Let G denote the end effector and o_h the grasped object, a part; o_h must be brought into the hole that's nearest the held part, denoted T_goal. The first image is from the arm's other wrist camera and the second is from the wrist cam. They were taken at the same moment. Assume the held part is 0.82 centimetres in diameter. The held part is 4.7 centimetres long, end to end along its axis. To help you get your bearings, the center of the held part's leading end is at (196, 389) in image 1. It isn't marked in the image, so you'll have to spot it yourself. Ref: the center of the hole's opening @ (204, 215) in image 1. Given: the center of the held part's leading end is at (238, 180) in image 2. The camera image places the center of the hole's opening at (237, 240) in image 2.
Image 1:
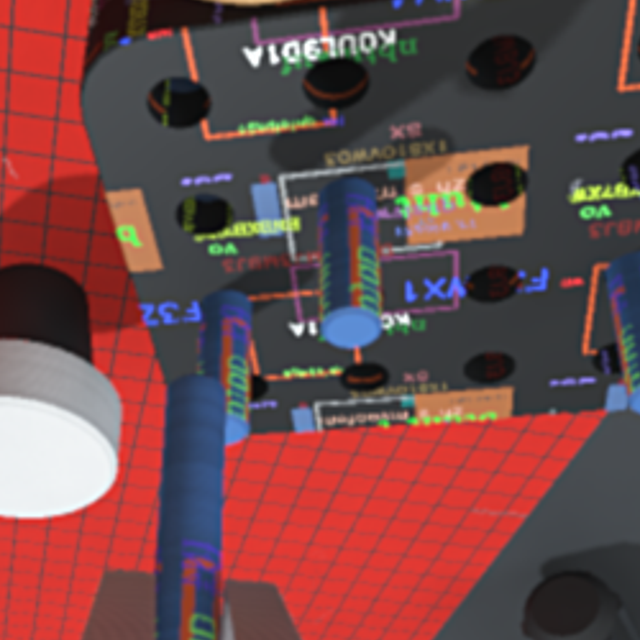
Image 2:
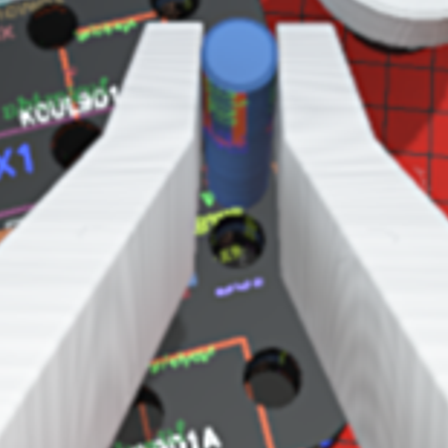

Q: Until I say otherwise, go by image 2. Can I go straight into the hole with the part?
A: Yes. It's lined up and straight, so push it straight in.
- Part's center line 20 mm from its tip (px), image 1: (190, 517)
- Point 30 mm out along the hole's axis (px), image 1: (196, 377)
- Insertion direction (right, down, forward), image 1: [0.06, -0.85, 0.53]
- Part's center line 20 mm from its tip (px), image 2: (238, 133)
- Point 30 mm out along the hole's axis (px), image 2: (237, 185)
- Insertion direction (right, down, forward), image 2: [0.01, 0.47, 0.88]
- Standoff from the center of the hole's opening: 32 mm
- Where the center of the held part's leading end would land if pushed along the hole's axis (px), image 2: (237, 239)
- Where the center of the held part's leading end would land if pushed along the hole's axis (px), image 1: (204, 216)

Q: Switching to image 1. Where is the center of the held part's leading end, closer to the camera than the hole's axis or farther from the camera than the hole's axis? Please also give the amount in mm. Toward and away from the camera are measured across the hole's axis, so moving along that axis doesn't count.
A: 0 mm
